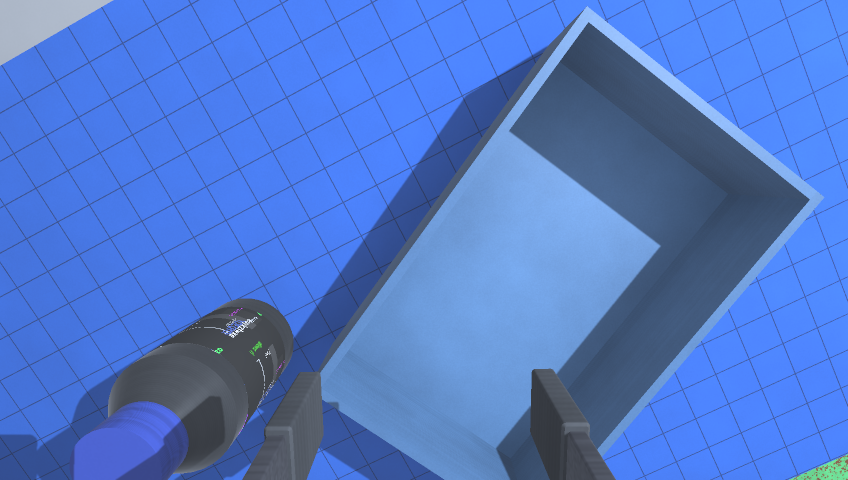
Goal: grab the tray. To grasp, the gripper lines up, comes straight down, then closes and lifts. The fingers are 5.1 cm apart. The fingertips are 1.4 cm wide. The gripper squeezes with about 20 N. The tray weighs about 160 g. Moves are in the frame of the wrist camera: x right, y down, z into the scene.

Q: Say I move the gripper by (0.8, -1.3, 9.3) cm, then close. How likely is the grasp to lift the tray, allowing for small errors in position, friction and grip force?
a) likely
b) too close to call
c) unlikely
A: c

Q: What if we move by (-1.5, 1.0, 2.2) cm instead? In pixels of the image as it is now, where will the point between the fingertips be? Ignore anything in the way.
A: (376, 408)

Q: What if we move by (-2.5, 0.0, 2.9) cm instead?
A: (346, 367)
